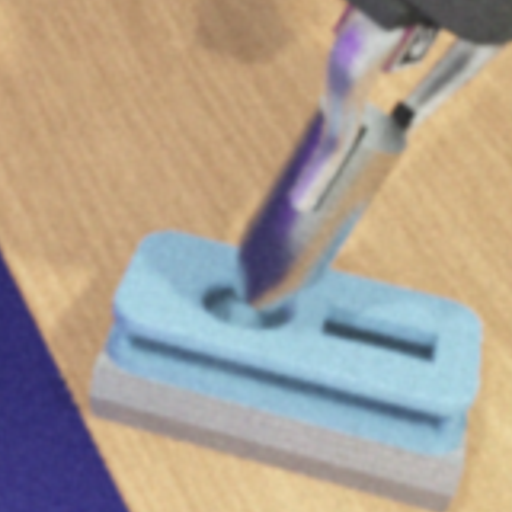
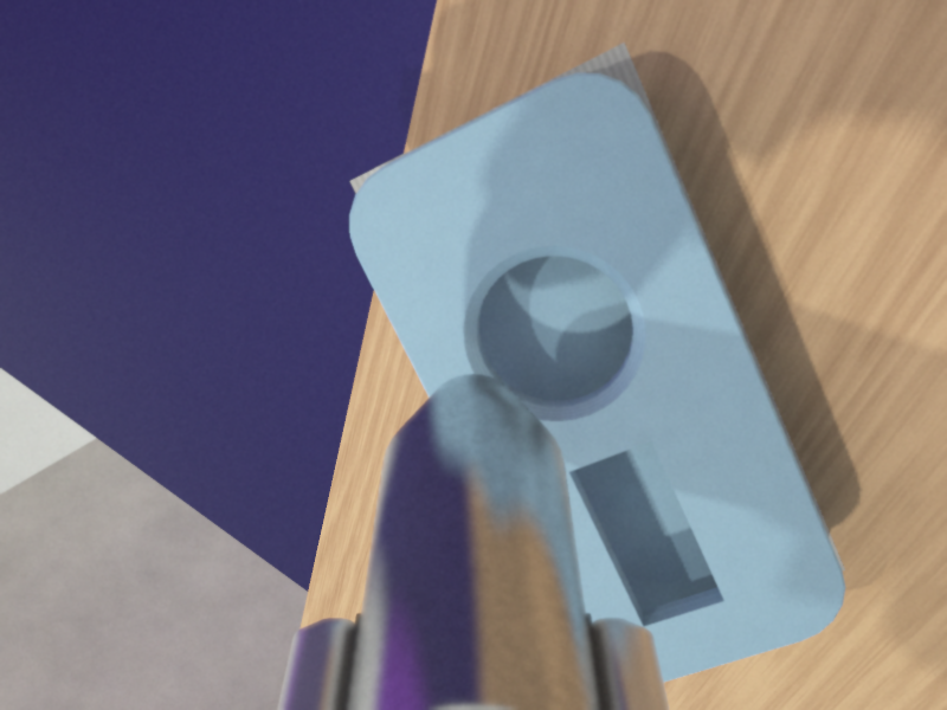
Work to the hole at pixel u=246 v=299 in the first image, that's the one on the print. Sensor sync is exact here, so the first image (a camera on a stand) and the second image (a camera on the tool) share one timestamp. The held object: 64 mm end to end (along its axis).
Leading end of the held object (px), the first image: [255, 294]
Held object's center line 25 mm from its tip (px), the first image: [296, 230]
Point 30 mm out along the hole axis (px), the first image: [262, 215]
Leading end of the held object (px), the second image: [473, 411]
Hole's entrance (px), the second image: [553, 336]
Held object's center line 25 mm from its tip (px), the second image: [473, 518]
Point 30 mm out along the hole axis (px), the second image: [538, 395]
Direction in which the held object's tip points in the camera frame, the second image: [0.00, -0.53, 0.85]
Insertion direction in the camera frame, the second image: [0.15, -0.29, 0.95]
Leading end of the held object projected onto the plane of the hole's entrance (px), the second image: [484, 386]
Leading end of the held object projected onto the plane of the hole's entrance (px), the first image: [248, 329]
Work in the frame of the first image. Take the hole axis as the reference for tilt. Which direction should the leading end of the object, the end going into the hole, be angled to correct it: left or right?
right
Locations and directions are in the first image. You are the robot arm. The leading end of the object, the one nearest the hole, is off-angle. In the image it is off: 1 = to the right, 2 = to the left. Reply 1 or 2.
2
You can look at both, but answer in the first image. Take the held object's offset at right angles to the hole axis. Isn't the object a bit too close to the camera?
Yes
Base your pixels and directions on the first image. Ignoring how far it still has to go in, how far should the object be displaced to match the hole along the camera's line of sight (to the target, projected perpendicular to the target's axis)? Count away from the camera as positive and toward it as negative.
+14.9 mm
